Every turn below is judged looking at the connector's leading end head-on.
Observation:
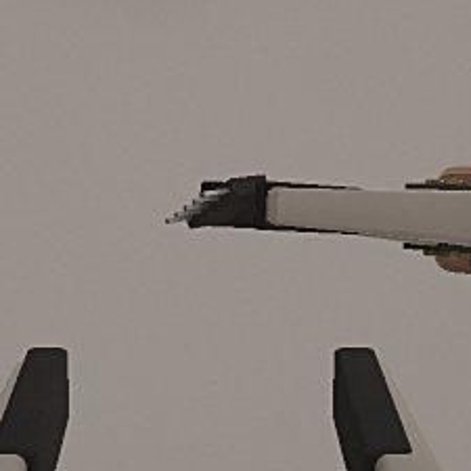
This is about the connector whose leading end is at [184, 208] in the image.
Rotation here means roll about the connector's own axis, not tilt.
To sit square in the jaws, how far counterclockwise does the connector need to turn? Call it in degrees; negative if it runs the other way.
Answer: -25.8
